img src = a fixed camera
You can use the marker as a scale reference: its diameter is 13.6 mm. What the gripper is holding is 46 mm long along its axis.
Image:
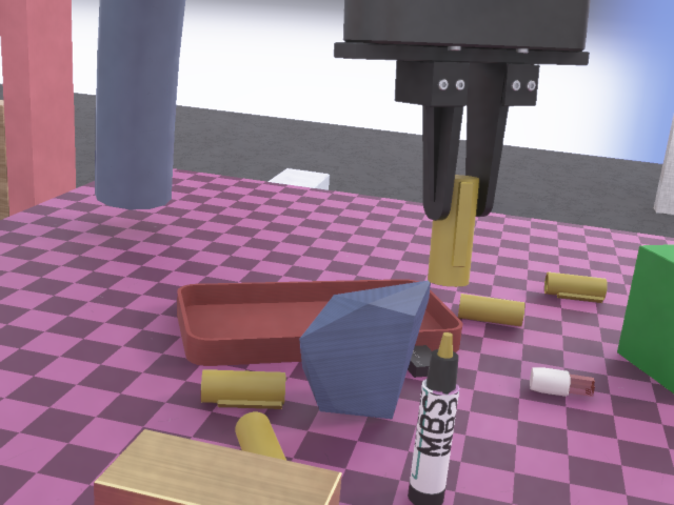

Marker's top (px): [447, 334]
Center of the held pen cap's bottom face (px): [448, 282]
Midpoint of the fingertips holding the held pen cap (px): [457, 217]
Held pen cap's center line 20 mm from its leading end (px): [452, 237]
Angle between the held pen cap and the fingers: 3°
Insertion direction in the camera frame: [-0.08, 0.94, 0.32]
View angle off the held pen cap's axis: 77°
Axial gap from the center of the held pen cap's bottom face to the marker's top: 23.3 mm
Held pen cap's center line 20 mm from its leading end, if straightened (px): [453, 238]
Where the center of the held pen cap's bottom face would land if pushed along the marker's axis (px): [441, 330]
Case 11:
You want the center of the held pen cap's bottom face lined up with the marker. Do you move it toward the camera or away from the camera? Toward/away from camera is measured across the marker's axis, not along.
Toward
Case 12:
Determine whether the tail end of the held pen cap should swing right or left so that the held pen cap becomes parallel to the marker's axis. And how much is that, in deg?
2° right
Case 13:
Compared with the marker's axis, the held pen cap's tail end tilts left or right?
Left
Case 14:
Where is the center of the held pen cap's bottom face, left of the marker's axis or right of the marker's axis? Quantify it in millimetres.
2.9 mm left
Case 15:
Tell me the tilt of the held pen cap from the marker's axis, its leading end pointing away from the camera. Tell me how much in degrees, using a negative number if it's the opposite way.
-7
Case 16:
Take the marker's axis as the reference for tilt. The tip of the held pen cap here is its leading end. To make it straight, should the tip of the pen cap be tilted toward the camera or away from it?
The tip should be tilted 7° away from the camera.
